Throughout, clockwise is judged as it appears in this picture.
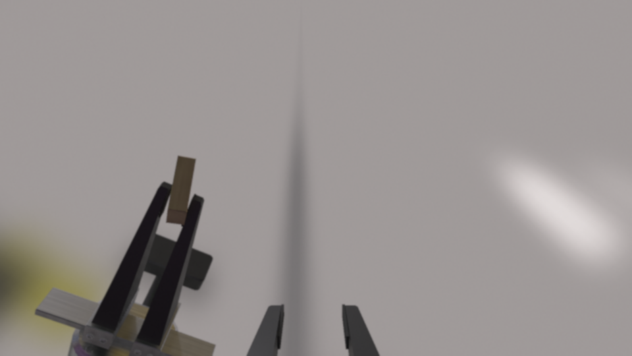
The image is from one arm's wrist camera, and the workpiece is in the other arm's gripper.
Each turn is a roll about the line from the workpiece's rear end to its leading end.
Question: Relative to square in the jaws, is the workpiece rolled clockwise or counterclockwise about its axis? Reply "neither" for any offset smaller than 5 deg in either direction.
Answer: Counterclockwise
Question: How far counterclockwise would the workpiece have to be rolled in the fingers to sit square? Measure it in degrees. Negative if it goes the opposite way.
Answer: -15
